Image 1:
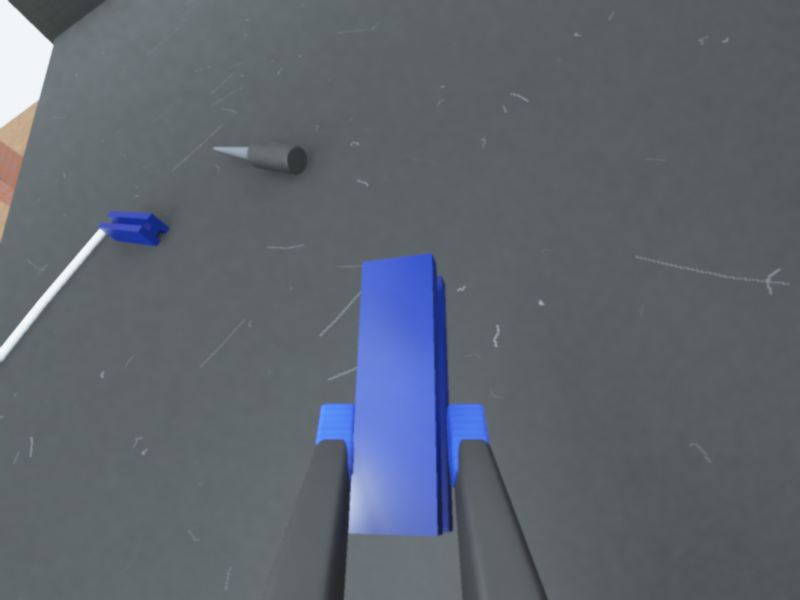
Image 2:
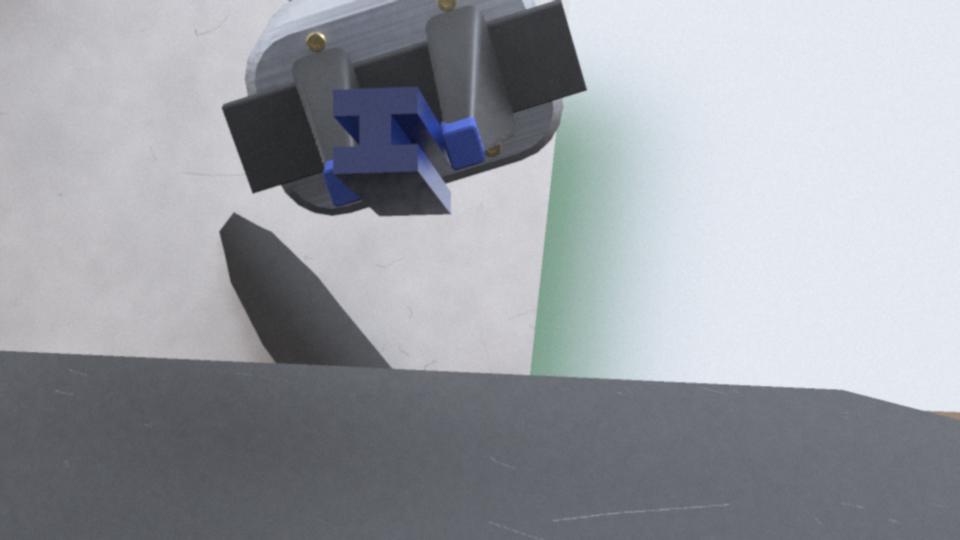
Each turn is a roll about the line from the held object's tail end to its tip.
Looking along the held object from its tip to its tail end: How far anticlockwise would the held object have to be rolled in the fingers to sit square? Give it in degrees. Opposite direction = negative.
16
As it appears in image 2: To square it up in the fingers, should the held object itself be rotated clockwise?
No
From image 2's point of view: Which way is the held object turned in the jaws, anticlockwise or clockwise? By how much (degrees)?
Clockwise, 16 degrees
